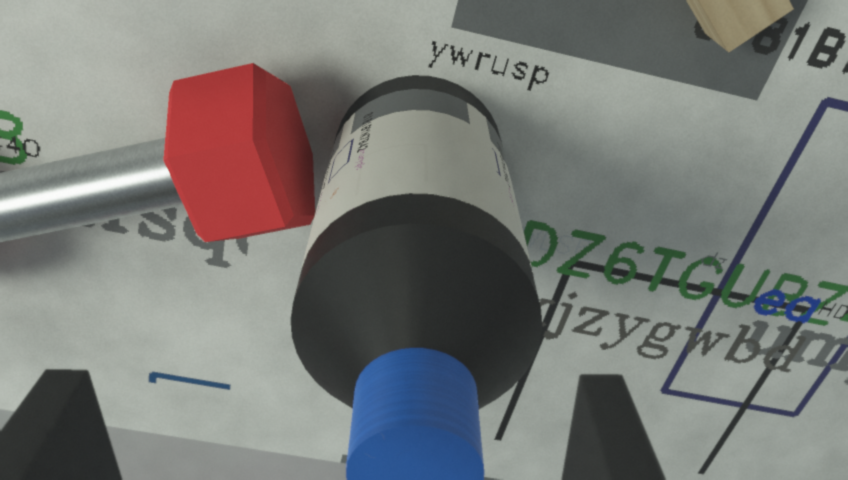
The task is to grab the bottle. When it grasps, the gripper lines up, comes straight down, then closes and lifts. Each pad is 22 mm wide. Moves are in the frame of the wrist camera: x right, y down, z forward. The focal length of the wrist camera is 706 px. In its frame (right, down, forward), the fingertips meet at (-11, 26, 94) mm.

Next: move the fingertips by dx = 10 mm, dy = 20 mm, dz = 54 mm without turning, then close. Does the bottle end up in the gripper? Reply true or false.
true

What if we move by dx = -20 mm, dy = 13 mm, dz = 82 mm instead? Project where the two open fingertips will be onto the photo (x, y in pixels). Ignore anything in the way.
(175, 395) and (421, 397)
